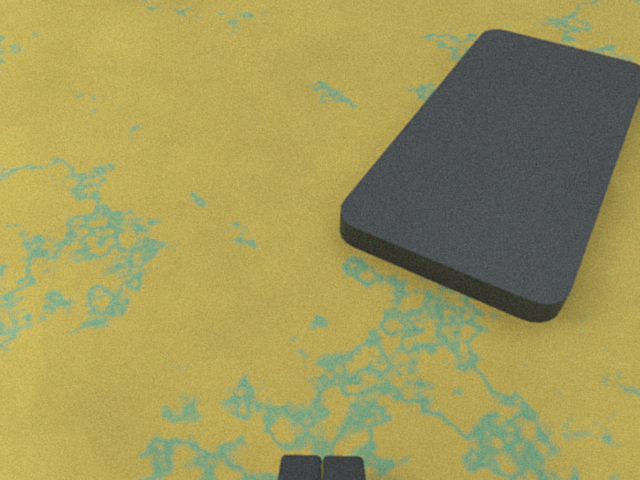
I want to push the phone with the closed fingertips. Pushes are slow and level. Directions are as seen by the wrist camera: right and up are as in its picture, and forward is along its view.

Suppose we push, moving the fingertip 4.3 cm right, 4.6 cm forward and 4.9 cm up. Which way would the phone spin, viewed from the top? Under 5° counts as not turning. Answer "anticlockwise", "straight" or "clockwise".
straight
